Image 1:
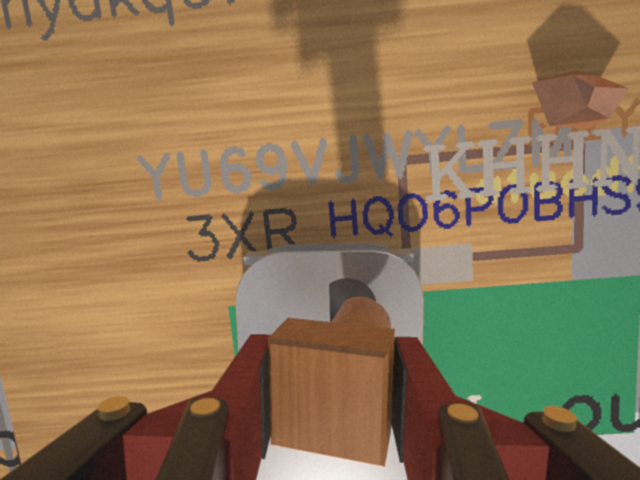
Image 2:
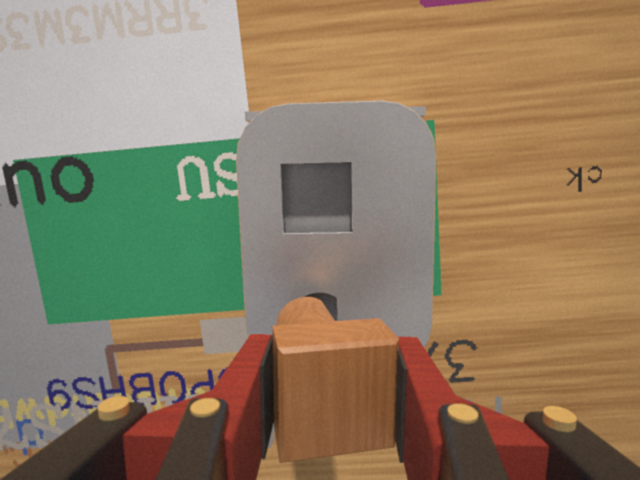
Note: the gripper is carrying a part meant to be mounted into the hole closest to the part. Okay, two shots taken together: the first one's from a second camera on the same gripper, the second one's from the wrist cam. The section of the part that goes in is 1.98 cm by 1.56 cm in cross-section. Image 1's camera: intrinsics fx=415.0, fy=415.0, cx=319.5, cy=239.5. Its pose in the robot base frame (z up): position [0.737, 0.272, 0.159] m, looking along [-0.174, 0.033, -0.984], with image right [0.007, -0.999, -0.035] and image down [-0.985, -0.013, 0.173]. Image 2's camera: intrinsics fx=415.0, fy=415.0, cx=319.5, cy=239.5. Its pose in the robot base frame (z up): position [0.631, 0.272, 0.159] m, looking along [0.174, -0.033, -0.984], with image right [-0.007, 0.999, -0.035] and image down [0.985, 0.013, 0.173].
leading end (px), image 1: (361, 324)
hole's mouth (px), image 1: (347, 306)
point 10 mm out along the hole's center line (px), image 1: (348, 316)
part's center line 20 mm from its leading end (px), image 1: (349, 350)
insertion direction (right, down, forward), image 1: [0.04, -0.17, 0.98]
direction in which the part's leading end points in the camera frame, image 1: [0.27, -0.17, 0.95]
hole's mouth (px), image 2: (319, 320)
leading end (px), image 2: (305, 325)
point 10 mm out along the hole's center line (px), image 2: (318, 331)
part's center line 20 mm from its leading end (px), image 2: (316, 349)
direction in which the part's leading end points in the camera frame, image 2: [-0.20, -0.16, 0.97]
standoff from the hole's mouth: 11.1 mm
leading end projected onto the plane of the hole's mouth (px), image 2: (307, 313)
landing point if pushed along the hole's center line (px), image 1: (359, 313)
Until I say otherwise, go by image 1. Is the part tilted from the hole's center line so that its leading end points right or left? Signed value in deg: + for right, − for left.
13
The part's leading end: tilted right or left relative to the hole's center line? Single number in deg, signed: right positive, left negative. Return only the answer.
13
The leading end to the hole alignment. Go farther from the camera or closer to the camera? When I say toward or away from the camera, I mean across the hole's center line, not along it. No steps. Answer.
closer
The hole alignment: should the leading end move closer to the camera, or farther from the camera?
closer
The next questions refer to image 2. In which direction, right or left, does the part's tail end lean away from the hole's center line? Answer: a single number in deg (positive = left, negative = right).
-13
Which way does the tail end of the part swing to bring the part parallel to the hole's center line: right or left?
left
